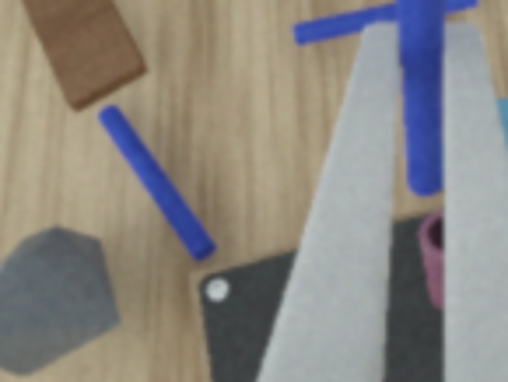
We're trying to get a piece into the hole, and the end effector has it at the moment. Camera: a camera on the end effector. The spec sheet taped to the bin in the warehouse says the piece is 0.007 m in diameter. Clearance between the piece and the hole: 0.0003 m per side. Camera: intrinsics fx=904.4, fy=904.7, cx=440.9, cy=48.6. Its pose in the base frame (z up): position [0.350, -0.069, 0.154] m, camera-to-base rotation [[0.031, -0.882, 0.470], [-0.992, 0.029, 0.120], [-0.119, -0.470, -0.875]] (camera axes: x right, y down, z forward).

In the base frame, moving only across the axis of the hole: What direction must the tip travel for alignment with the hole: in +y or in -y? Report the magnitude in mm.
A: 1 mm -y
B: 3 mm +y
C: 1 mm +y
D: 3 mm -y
D
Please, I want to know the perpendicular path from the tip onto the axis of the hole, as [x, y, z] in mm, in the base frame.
[-1.1, -2.8, -0.2]
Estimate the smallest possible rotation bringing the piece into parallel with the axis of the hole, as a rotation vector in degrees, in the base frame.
[-2, -9, -1]
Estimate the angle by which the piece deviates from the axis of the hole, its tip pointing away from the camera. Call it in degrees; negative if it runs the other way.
-8.7
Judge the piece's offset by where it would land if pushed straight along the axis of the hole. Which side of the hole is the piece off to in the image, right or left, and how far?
Left, 3 mm
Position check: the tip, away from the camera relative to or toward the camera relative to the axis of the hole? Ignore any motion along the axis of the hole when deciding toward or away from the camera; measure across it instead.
Away
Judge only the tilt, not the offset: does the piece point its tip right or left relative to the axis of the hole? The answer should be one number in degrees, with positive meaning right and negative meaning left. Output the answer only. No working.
-3.3
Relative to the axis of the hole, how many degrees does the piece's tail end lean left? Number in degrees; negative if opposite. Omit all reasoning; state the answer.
-3.3
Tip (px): (425, 180)
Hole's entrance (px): (444, 233)
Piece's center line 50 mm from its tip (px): (420, 8)
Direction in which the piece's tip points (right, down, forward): [0.00, 0.62, 0.78]
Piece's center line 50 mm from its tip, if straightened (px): (406, 52)
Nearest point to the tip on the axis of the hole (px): (439, 186)
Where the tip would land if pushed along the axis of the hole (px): (432, 228)
